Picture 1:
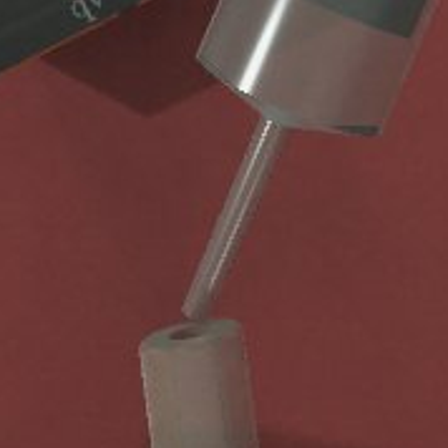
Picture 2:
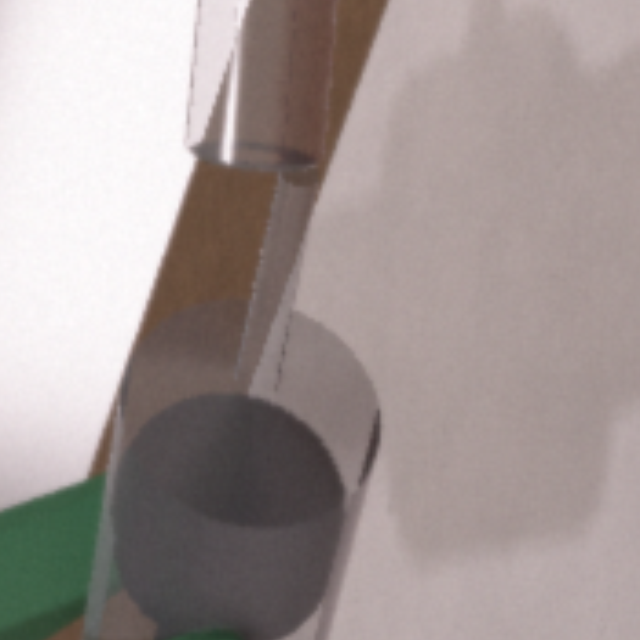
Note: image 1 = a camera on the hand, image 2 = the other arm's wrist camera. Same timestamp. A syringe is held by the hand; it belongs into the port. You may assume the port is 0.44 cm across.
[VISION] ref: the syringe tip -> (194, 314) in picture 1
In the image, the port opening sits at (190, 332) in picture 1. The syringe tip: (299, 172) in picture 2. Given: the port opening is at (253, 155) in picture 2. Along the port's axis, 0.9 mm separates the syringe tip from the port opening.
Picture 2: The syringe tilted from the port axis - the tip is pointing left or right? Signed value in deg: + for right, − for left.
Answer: +5

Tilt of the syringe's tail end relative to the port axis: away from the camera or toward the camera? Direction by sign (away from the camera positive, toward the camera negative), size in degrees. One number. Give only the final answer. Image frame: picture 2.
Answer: +32

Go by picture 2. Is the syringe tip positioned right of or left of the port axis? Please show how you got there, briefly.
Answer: Tip at (299, 172), port at (253, 155)
Gap along the axis ≈ 0.9 mm
Pushed straight in, it lands at (300, 160)
Its miss has a component of 47.6 px right
Scale that way ≈ 13.77 px/mm
Offset = 47.6 / 13.77 = 3.5 mm
So: Right
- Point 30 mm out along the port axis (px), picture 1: (151, 34)
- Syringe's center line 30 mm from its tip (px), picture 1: (309, 46)
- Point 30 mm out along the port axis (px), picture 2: (215, 589)
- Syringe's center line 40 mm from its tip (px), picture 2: (225, 530)
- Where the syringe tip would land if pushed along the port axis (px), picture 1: (195, 323)

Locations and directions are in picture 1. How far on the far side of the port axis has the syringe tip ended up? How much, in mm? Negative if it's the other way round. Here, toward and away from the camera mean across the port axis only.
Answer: +3.4

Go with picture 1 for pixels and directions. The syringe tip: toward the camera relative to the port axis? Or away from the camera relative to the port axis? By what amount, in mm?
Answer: Away, 3.4 mm
